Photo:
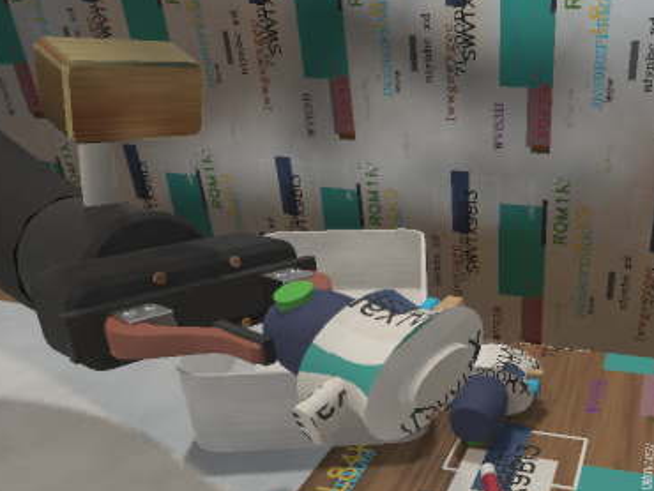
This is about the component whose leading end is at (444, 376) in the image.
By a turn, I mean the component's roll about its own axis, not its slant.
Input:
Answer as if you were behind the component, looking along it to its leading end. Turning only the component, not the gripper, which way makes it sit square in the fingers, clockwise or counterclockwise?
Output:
counterclockwise
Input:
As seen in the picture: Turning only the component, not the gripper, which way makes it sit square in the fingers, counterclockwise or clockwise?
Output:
clockwise
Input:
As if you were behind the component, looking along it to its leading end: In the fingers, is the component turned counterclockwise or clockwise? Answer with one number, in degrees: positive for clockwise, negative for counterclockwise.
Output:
17
